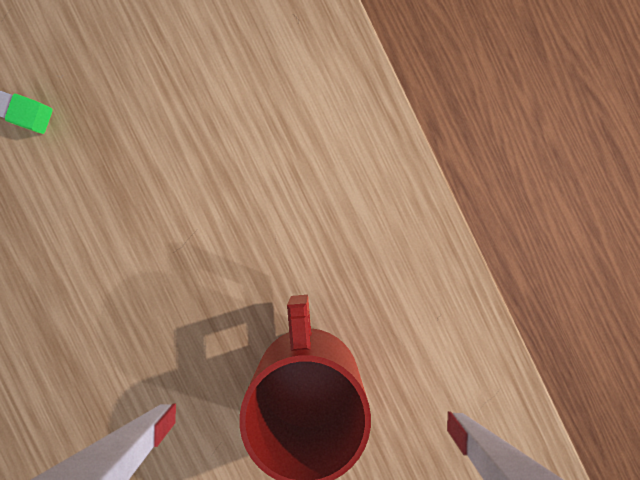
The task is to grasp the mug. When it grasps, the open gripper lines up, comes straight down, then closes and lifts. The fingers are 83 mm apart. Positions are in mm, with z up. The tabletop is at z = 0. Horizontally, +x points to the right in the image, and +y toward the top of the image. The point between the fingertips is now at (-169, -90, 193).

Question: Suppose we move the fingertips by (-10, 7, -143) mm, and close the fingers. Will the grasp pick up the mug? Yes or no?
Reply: Yes

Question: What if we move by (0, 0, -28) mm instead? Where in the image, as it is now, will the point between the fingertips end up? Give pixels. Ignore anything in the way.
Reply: (312, 386)

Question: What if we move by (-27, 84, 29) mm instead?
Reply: (198, 115)

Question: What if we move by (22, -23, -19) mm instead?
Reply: (374, 458)

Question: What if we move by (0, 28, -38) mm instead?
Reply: (312, 307)

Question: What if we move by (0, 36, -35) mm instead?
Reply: (312, 286)

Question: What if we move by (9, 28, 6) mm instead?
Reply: (342, 329)

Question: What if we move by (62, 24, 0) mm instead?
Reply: (512, 339)
